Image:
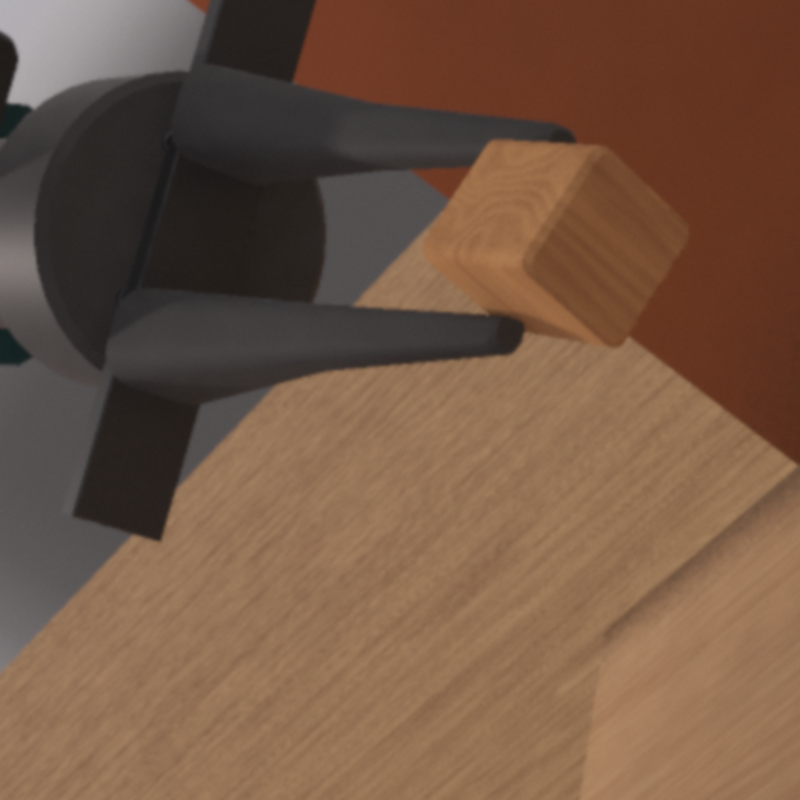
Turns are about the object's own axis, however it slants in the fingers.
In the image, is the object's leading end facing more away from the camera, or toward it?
toward
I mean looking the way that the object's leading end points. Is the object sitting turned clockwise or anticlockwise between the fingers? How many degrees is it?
18° anticlockwise
